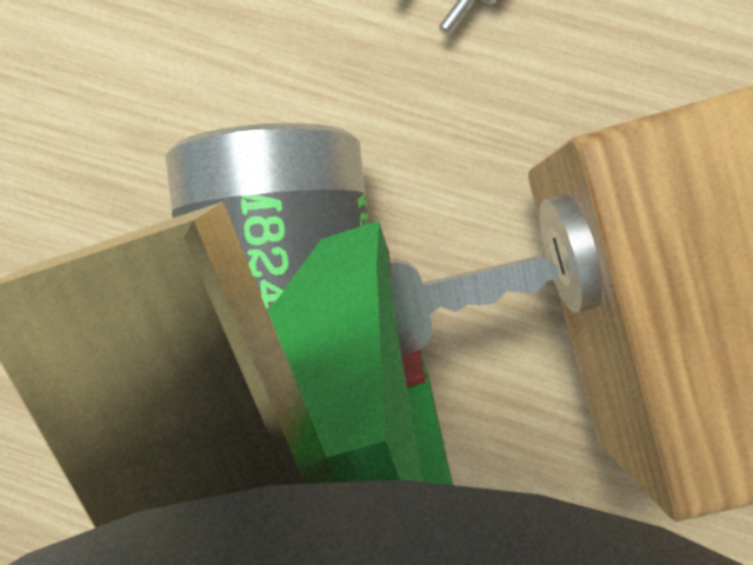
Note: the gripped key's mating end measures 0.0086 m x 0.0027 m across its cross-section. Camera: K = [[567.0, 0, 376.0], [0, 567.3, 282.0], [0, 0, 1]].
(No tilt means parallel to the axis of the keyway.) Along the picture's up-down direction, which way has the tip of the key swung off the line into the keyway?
Downward
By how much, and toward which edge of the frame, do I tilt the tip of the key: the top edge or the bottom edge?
2° toward the top edge
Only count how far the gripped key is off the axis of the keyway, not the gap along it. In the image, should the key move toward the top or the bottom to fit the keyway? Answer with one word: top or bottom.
top
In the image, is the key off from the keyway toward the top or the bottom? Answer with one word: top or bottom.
bottom
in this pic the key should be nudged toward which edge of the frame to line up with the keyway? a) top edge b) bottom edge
a
